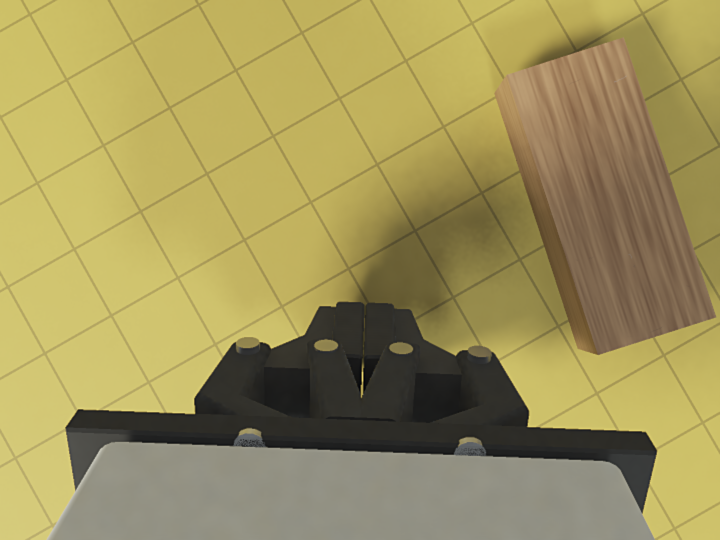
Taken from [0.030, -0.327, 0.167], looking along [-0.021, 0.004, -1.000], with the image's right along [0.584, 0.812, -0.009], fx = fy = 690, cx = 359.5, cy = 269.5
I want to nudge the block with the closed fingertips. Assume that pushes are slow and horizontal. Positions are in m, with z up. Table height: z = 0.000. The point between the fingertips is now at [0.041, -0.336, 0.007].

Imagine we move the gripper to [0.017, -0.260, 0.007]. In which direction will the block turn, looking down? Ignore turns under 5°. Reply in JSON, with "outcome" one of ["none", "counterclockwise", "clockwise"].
{"outcome": "clockwise"}
